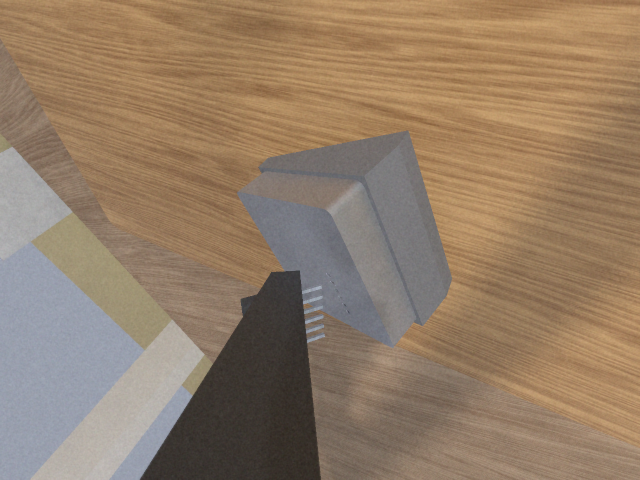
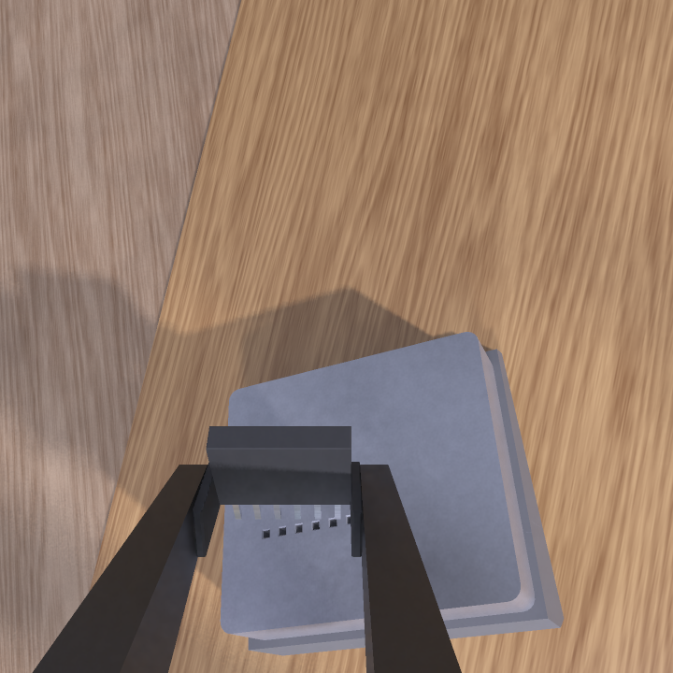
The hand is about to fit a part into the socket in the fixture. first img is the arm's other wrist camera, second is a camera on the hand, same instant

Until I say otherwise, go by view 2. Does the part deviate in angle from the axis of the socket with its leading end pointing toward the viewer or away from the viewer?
away

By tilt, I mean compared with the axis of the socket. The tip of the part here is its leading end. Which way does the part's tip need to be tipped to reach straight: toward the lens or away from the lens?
Toward the lens, by 15°.

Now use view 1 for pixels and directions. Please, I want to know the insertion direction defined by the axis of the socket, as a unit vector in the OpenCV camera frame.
[0.67, -0.62, 0.40]

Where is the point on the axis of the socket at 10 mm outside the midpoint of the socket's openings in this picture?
[324, 309]

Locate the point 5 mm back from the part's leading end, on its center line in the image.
[312, 314]

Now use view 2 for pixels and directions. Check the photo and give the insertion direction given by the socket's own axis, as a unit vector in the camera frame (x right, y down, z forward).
[0.41, 0.45, 0.80]

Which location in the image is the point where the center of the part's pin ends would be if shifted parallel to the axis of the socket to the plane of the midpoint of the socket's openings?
[307, 526]

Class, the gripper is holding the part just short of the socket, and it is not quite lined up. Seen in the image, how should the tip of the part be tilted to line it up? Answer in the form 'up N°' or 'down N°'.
up 23°

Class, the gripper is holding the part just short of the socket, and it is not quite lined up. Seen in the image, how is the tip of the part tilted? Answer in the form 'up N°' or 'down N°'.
down 23°

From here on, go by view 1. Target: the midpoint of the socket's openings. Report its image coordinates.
[338, 294]

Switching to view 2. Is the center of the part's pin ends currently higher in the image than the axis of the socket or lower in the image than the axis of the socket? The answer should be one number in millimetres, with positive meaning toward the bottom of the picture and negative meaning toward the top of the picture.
-0.1

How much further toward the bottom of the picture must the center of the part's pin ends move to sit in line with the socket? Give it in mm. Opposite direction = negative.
+0.1

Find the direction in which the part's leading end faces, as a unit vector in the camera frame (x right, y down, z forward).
[0.00, 0.68, 0.73]

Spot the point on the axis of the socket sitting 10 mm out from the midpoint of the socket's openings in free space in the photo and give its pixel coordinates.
[290, 518]

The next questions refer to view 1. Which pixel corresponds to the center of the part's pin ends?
[322, 311]

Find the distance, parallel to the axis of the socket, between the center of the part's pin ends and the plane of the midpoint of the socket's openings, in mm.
11.4 mm

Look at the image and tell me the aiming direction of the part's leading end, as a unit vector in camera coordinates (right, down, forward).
[0.89, -0.20, 0.41]

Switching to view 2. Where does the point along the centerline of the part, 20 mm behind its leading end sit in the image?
[283, 475]

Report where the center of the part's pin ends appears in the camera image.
[288, 516]

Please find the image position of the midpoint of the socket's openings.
[307, 526]

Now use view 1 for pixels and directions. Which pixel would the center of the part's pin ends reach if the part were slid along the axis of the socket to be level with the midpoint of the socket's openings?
[338, 294]
